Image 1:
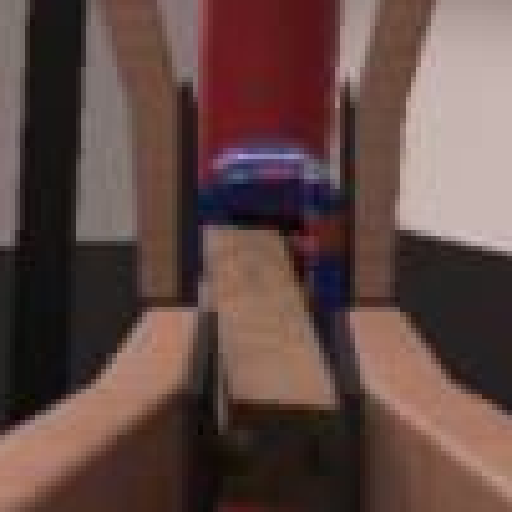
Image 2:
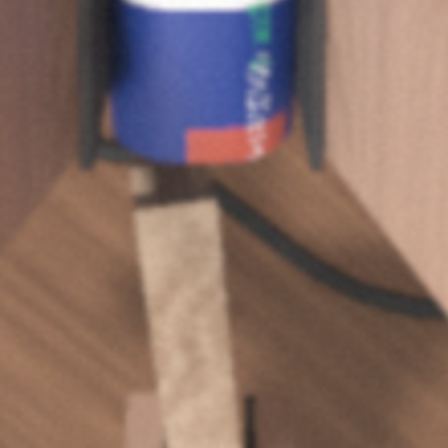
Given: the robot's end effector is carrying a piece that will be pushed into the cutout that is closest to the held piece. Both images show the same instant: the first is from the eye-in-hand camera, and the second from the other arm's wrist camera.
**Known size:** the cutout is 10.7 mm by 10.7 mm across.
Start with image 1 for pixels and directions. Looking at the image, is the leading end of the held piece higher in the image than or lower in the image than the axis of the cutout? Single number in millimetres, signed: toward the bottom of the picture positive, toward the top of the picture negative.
0.2
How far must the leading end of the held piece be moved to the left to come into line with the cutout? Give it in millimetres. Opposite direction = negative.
-3.7
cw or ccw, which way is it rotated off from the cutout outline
cw
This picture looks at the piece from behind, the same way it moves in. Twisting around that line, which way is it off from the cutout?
Clockwise.
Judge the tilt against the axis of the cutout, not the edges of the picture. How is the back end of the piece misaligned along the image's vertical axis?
Tilted down
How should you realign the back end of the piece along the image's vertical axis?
Tilt it up
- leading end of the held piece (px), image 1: (237, 265)
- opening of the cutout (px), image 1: (266, 250)
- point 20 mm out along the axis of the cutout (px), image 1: (265, 277)
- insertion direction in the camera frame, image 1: [0.00, -0.19, 0.98]
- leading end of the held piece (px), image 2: (171, 176)
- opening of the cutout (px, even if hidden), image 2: (201, 106)
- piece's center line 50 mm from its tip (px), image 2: (201, 435)
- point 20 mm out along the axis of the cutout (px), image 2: (201, 233)
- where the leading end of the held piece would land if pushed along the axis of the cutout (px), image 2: (170, 105)
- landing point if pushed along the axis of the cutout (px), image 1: (239, 251)
